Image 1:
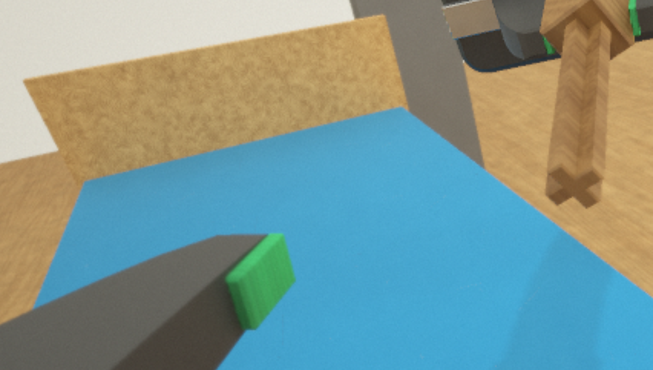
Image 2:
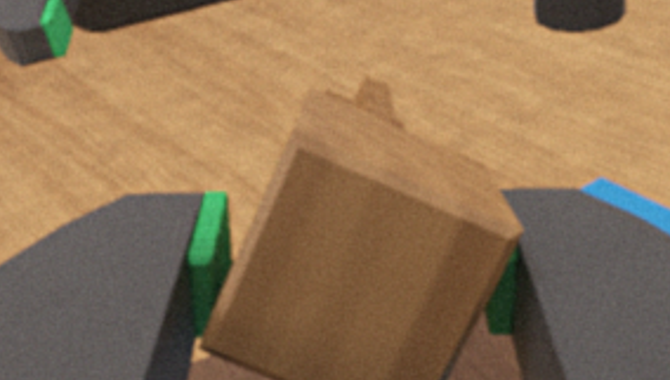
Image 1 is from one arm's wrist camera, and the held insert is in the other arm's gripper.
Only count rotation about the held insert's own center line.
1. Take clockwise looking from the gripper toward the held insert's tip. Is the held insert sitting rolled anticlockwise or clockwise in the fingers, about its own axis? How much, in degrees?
Clockwise, 25 degrees
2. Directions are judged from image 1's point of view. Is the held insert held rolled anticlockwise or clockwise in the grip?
Anticlockwise
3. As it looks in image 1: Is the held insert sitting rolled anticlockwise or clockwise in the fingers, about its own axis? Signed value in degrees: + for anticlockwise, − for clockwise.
25
